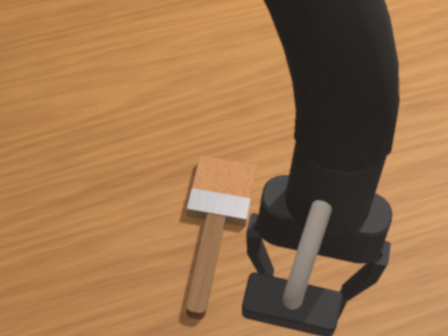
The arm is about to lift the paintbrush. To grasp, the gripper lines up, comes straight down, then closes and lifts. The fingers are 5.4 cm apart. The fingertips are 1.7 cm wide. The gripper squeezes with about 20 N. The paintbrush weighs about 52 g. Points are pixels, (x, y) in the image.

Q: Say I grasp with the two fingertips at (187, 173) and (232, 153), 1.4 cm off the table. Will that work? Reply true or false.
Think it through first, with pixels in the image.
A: Way in: clear.
Between the pads: nothing. They close 0.2 cm short of it.
Answer: false
